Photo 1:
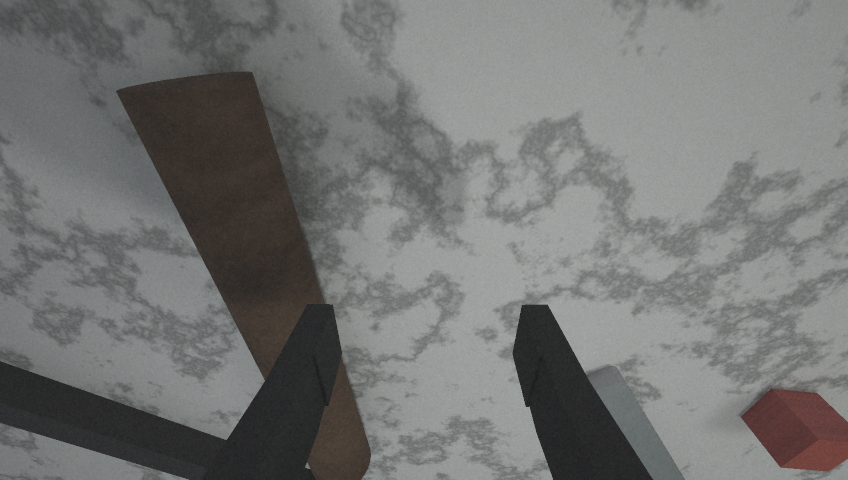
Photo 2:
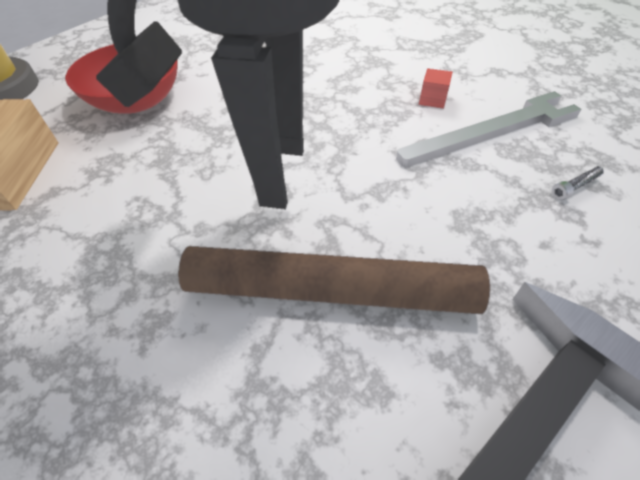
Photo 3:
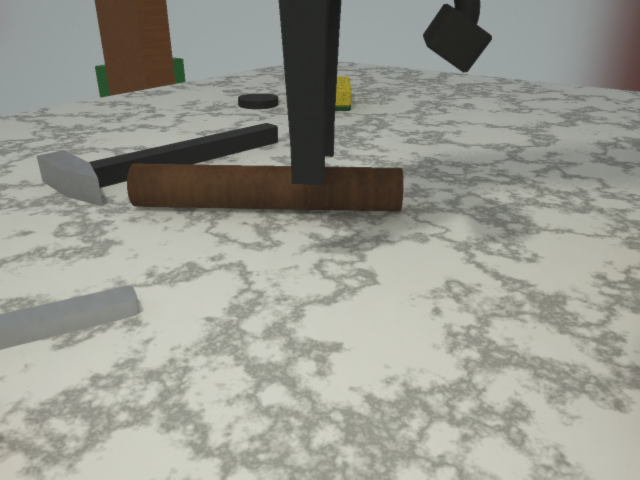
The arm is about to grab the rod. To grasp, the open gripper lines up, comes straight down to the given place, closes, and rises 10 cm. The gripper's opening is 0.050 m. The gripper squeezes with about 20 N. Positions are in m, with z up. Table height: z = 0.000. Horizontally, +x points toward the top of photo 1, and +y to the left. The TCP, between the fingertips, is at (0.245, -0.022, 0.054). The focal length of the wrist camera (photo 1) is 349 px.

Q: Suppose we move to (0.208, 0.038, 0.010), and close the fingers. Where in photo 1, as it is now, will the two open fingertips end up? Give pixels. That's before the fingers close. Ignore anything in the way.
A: (236, 313) and (347, 313)

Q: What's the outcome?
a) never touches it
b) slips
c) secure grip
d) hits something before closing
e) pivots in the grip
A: c

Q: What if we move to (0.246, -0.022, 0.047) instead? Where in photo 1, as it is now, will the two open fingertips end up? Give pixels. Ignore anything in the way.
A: (343, 309) and (511, 309)

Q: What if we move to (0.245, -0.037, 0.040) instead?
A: (396, 295) and (555, 296)

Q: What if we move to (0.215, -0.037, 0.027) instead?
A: (402, 331) and (529, 331)
